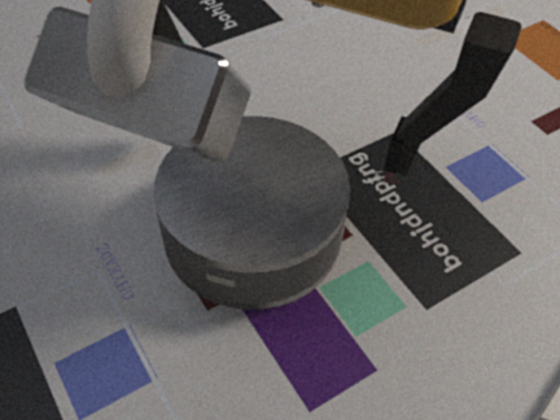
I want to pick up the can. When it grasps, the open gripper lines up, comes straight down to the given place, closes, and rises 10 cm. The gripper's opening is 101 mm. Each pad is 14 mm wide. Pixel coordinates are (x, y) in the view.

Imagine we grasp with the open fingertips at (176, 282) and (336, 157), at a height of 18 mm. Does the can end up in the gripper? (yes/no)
yes
